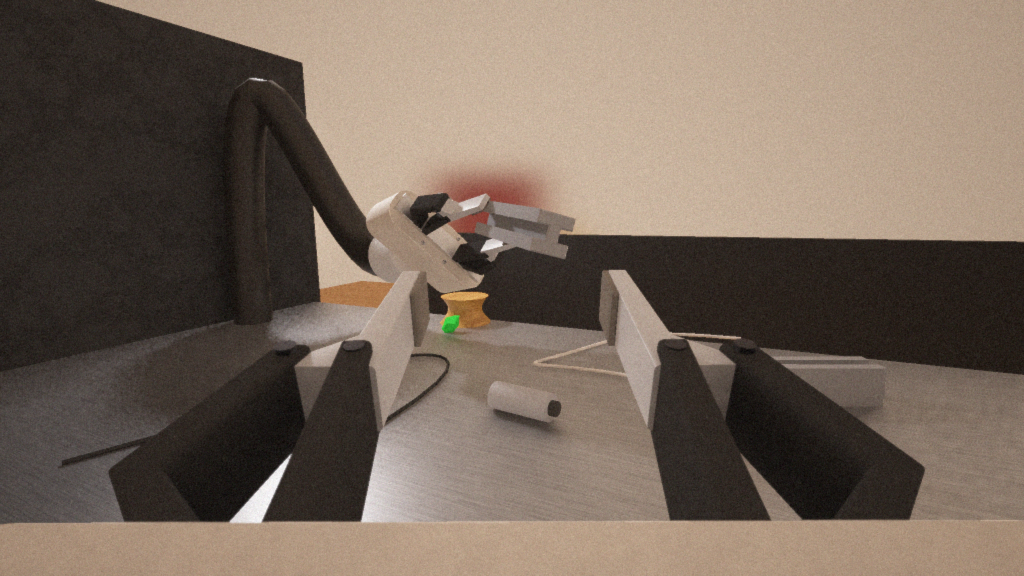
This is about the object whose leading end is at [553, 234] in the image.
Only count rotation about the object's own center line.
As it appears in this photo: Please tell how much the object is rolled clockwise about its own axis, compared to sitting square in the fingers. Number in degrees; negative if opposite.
-28
